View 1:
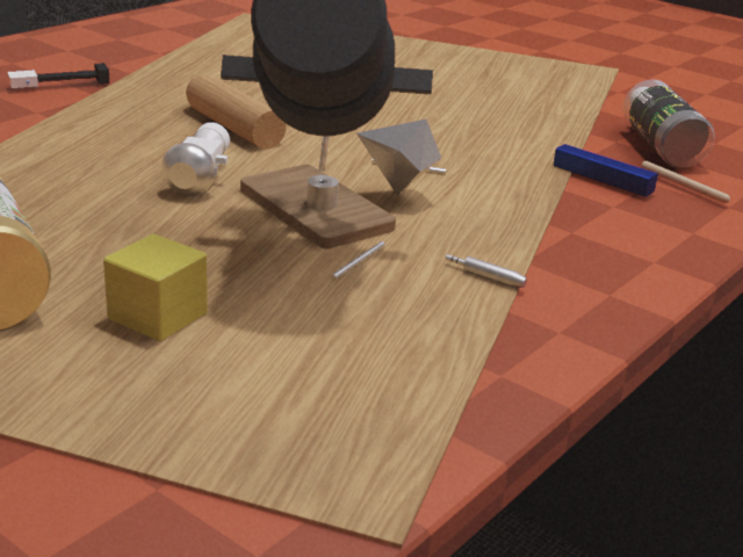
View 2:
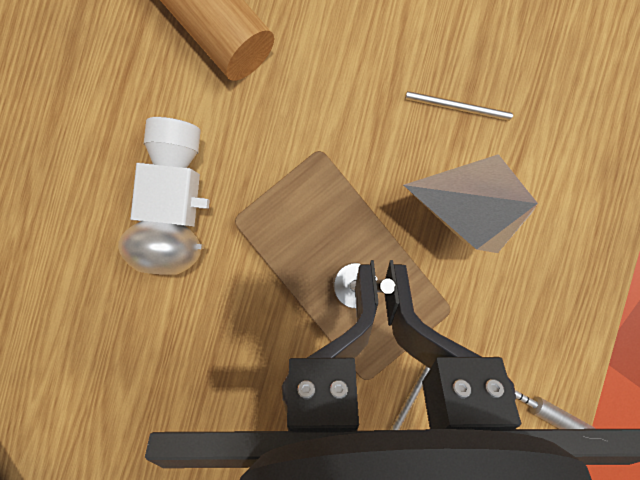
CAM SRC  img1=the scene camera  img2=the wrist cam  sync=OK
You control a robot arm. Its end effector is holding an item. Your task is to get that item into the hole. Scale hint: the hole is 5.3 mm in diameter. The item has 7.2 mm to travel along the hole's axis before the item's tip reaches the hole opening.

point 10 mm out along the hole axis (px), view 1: (323, 166)
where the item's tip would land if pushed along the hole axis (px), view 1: (321, 180)
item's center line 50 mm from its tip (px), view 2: (384, 286)
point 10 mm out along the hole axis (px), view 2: (358, 288)
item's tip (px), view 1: (321, 170)
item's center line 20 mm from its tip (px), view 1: (325, 139)
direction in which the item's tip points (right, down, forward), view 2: [-0.09, 0.10, 0.99]
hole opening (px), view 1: (323, 181)

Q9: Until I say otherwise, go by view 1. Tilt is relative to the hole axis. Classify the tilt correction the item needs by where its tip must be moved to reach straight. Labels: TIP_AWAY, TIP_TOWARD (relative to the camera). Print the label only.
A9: TIP_AWAY

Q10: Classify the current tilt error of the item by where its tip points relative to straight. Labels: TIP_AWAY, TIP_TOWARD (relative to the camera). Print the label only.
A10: TIP_TOWARD
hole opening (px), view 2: (356, 285)

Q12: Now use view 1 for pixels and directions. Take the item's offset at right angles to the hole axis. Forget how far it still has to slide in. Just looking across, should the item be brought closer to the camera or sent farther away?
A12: closer

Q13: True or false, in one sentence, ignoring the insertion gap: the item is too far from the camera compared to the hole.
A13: True, it is too far from the camera.
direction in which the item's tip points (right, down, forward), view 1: [-0.14, 0.91, 0.38]

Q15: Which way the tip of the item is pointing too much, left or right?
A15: It points too much to the left.
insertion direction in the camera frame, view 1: [-0.06, 0.88, 0.47]
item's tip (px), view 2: (354, 285)
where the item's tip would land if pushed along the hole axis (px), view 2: (353, 284)

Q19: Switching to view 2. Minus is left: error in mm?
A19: -1 mm

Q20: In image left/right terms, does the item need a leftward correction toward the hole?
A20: No
